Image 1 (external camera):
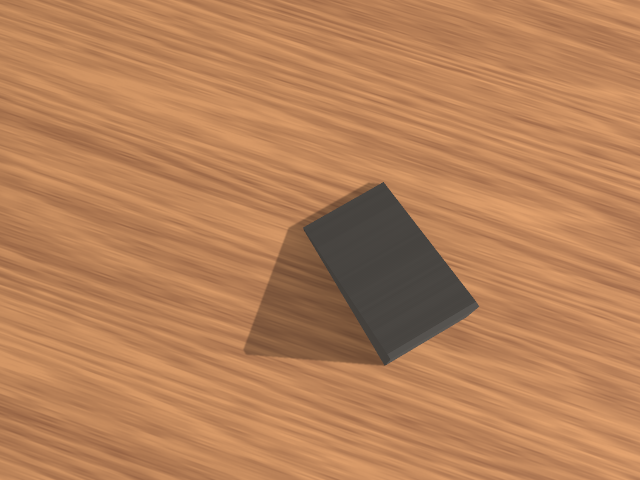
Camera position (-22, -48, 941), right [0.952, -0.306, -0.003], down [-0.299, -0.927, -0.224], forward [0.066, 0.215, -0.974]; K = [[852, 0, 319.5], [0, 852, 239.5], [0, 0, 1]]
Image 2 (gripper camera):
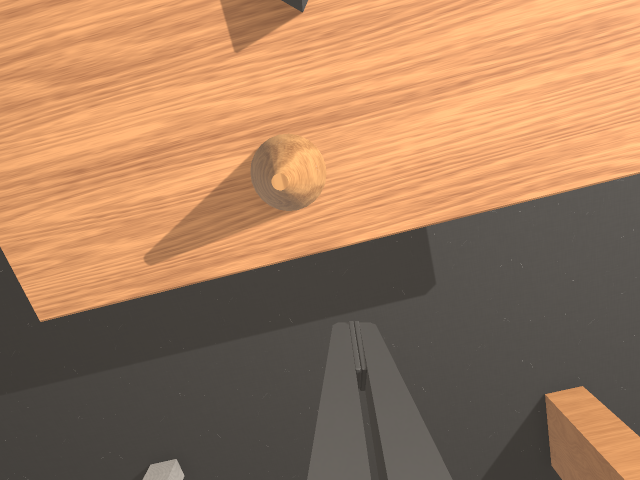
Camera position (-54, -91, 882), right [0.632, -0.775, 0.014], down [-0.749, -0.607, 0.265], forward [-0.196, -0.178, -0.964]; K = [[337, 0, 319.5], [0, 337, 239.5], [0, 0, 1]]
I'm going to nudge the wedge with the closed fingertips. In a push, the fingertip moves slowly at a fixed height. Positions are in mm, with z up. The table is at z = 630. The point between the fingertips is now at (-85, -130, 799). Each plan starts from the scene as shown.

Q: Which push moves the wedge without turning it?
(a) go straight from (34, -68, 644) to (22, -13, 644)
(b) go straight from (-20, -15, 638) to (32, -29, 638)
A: (a)

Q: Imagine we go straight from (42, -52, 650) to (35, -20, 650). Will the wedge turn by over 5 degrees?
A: Yes

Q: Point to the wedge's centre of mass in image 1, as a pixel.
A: (397, 286)

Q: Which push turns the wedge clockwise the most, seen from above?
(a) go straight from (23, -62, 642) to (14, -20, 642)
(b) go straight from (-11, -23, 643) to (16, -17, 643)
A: (a)

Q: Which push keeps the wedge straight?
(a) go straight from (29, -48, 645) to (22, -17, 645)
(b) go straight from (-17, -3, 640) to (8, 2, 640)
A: (a)

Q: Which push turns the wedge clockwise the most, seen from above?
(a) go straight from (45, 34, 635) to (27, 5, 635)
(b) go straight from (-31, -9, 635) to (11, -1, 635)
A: (b)
